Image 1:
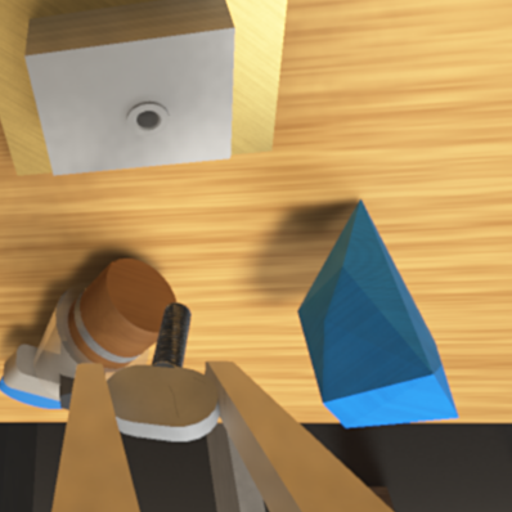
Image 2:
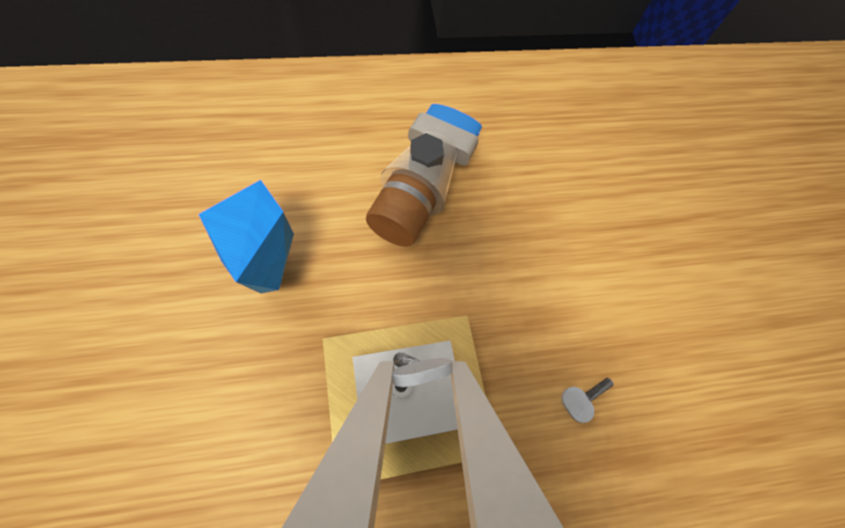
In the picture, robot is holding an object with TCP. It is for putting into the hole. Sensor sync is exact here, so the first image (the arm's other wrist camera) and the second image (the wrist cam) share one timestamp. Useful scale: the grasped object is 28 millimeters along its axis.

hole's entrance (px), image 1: (147, 120)
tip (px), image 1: (178, 312)
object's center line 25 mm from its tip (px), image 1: (156, 417)
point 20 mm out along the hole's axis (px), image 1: (154, 180)
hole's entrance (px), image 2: (401, 385)
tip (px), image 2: (399, 359)
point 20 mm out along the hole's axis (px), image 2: (402, 380)
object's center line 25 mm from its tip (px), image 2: (426, 373)
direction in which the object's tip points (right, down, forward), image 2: [-0.34, 0.06, 0.94]
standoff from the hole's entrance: 50.5 mm
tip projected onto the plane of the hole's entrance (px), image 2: (396, 378)
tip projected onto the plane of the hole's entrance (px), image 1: (154, 131)
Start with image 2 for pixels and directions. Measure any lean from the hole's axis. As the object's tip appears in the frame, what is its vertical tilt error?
Tip tilted up
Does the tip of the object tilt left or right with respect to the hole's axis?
left
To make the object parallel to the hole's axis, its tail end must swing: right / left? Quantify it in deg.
left, 16 degrees
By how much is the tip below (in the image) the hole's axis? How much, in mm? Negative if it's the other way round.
-3.2
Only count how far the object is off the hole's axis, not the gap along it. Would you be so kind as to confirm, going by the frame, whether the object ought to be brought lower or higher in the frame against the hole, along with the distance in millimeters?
Lower, 3.2 mm
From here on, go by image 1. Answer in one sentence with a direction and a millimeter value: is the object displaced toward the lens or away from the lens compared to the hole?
It is displaced 3.5 mm away from the lens.
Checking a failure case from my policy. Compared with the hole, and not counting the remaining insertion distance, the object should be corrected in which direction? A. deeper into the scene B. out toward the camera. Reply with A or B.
B
